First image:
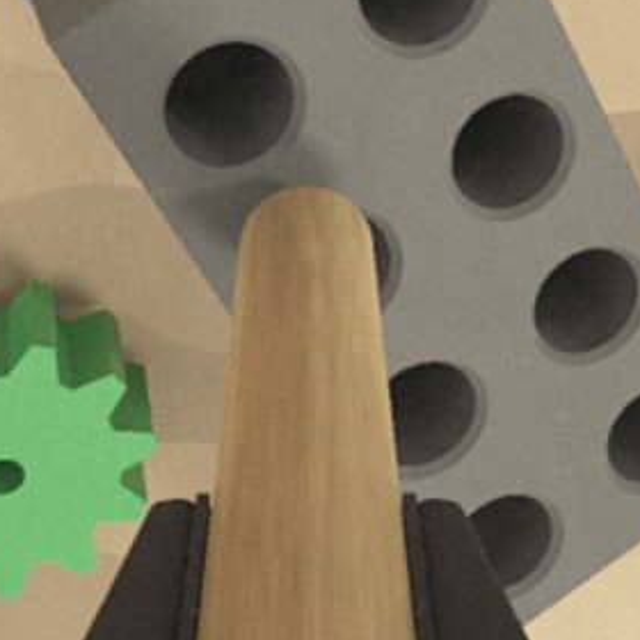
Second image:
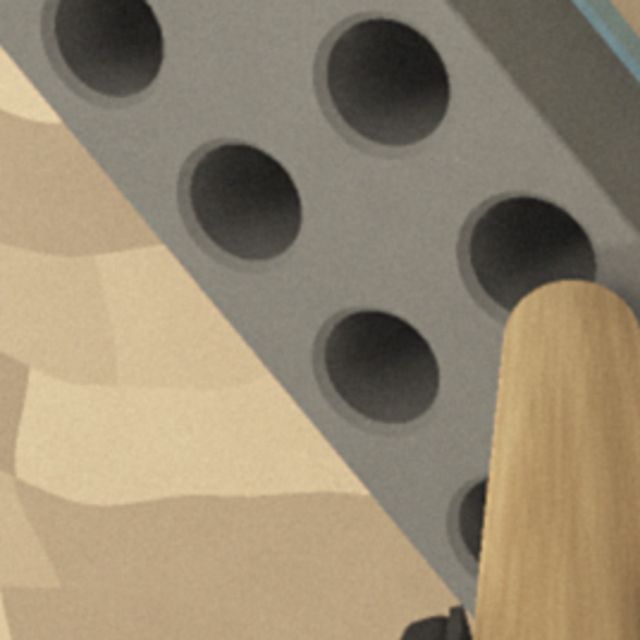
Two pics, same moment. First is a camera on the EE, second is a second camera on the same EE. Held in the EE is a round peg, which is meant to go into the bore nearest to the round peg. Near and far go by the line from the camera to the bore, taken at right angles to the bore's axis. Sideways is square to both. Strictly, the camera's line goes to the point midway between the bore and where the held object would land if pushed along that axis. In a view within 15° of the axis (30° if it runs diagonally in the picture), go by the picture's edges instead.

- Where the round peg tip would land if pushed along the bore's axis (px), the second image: [585, 319]
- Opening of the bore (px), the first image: [334, 274]
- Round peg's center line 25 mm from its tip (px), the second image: [572, 440]
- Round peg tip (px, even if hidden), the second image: [572, 339]
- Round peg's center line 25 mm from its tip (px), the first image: [306, 338]
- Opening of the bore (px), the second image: [528, 263]
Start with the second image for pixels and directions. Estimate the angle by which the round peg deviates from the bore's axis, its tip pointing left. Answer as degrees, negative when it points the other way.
13.7
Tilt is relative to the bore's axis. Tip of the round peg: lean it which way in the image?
Right
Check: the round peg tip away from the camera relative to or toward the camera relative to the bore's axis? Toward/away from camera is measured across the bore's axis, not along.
Away
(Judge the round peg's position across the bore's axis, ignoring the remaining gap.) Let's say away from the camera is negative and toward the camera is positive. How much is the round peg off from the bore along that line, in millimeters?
-2.0 mm
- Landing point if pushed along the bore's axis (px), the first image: [293, 224]
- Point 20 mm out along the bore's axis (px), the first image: [383, 348]
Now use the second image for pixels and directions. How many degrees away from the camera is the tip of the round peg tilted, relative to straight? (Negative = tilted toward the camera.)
10.9°
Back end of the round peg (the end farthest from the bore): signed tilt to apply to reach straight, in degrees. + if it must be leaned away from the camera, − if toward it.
10.9°
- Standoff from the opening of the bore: 5.8 mm
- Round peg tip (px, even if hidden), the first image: [306, 243]
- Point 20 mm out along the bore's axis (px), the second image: [475, 331]
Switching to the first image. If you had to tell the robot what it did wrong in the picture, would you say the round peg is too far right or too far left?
I'd say it's too far left.
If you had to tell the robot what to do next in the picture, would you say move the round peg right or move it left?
I'd say move it right.
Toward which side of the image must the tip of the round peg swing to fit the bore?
Left
